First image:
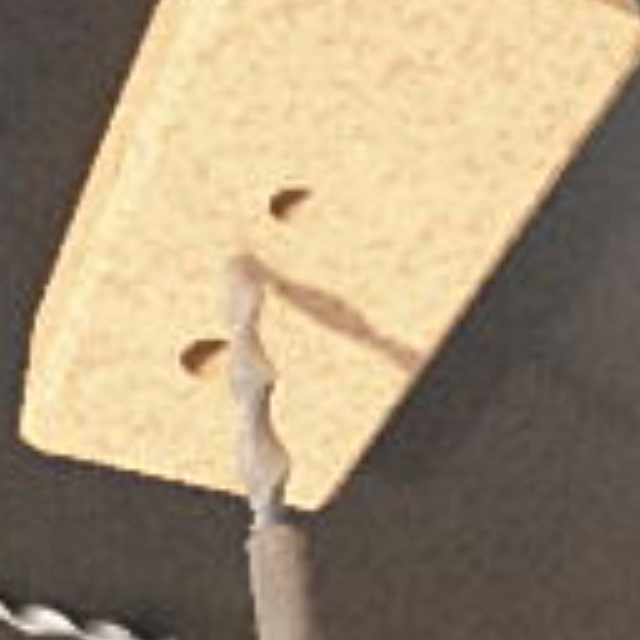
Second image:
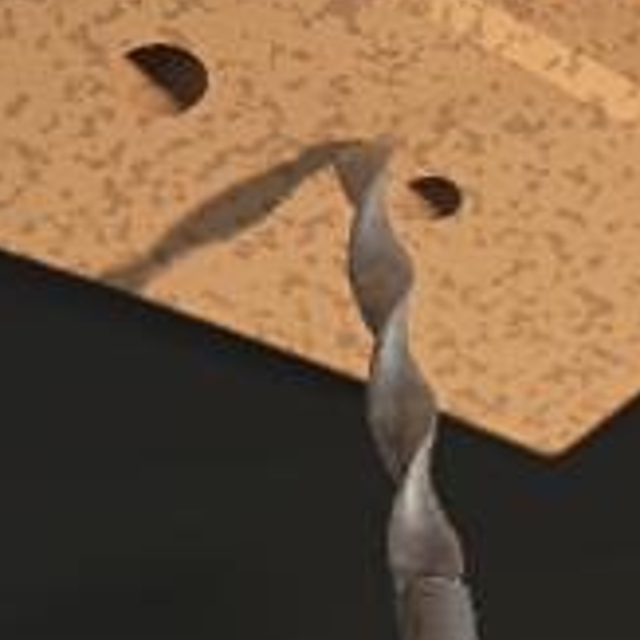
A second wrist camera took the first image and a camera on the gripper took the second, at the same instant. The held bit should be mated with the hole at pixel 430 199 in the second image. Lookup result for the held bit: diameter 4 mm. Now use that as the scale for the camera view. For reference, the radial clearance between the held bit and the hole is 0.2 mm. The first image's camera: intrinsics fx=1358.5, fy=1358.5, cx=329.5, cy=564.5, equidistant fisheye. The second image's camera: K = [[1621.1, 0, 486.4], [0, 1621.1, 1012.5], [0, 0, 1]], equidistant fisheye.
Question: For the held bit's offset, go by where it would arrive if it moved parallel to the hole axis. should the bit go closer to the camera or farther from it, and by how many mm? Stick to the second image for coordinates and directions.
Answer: farther from the camera, 6.0 mm
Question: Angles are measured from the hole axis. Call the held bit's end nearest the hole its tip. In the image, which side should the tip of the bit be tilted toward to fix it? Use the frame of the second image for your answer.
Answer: Right
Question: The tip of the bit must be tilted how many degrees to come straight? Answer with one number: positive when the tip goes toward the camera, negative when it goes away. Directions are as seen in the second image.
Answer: -6°
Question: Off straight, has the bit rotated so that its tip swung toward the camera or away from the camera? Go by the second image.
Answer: Toward the camera
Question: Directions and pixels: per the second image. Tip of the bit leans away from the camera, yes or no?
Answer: No
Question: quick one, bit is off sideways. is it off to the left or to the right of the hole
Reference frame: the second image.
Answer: to the left
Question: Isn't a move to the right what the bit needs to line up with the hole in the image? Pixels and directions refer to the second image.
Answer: Yes
